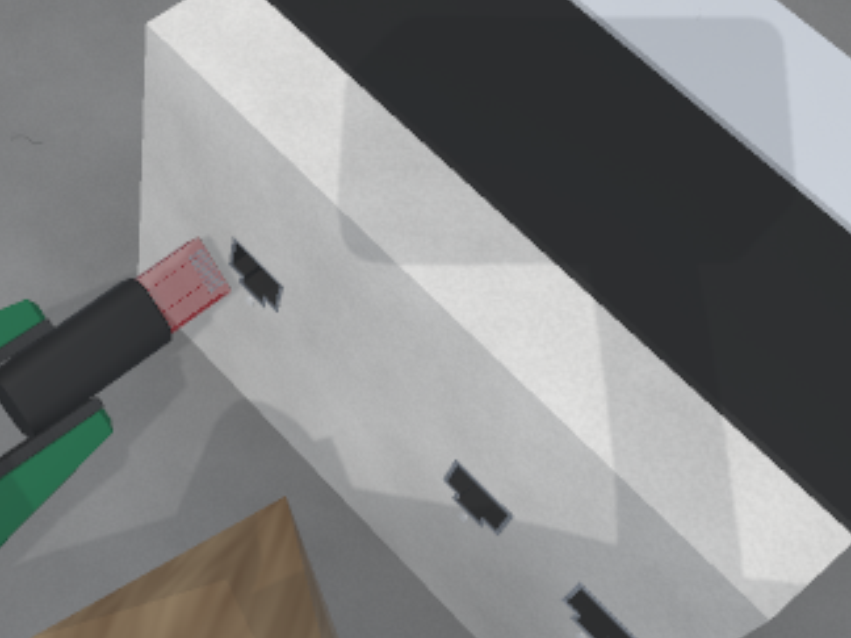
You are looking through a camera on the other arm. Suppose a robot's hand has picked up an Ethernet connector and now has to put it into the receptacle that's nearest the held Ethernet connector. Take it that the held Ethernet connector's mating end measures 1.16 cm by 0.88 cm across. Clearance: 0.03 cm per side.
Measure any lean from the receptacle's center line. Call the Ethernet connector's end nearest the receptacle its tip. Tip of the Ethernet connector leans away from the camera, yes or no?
No
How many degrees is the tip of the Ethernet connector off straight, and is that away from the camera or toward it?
5°, toward the camera
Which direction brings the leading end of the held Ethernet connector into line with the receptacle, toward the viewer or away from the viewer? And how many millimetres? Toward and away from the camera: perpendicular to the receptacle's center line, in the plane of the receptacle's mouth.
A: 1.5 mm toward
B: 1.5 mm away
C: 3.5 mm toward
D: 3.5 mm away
C
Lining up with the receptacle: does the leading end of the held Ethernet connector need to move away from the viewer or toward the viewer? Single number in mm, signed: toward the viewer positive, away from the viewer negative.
+3.5
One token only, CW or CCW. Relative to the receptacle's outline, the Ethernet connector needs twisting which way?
CCW
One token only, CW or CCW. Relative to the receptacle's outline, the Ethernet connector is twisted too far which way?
CW
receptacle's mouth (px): (255, 275)
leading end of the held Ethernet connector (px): (210, 265)
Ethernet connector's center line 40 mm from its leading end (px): (38, 386)
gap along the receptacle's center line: 5.0 mm
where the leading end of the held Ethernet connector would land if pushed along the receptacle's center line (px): (230, 251)
